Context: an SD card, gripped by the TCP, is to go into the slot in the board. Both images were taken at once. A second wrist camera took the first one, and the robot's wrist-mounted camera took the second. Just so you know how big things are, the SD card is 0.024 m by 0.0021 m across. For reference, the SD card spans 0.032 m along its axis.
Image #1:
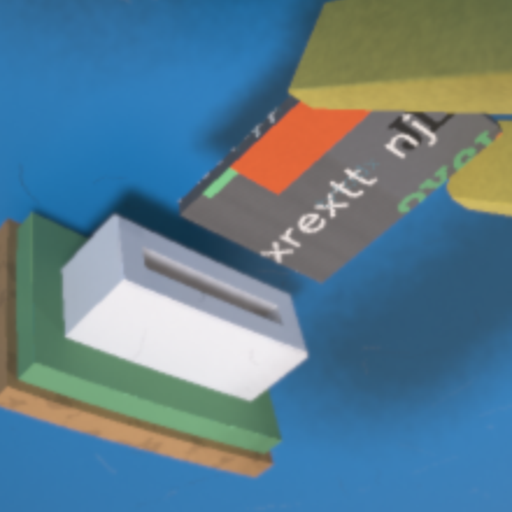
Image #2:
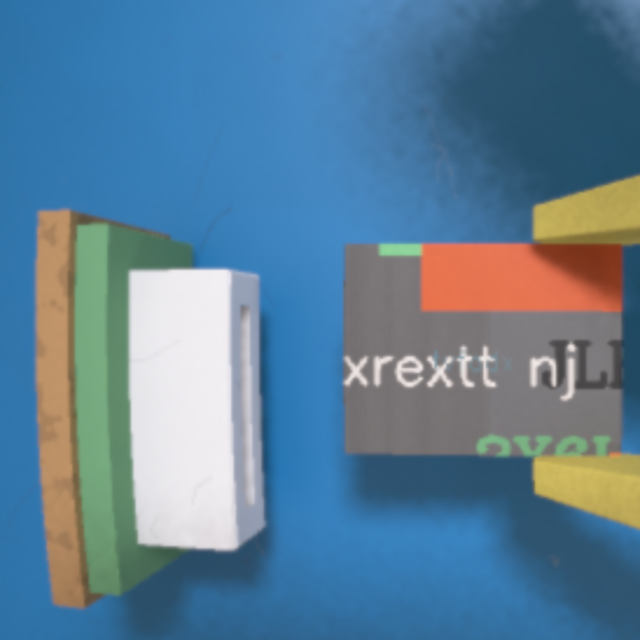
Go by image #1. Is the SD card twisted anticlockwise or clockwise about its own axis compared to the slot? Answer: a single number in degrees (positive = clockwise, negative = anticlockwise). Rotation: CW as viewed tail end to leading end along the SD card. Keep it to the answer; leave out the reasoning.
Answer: 0
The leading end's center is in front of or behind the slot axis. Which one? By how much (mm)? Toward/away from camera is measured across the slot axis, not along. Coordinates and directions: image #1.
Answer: 10.6 mm in front
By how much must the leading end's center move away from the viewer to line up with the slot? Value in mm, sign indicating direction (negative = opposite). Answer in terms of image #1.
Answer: 10.6
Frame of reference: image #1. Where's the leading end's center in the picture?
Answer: (252, 246)
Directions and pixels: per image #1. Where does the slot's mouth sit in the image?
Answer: (215, 288)
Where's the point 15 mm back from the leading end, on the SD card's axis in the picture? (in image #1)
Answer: (336, 172)
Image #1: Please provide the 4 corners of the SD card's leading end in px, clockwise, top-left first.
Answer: (177, 202), (317, 272), (320, 283), (179, 215)
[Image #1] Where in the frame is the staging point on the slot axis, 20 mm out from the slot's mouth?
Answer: (310, 203)
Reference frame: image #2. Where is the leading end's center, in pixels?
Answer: (345, 348)
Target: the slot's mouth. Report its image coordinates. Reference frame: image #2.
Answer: (246, 407)
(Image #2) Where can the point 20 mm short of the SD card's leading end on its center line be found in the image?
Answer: (516, 349)
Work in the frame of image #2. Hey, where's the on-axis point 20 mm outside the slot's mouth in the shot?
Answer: (398, 409)
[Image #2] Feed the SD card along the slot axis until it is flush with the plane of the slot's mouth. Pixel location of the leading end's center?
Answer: (225, 348)
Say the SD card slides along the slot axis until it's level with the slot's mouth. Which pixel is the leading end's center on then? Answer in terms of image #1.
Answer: (180, 311)
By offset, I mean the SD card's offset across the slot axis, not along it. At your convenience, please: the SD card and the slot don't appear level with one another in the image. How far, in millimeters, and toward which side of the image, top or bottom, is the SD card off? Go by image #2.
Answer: Toward the top, 7.2 mm
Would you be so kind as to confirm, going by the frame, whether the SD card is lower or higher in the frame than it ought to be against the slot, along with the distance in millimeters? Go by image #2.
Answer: Higher, 7.2 mm
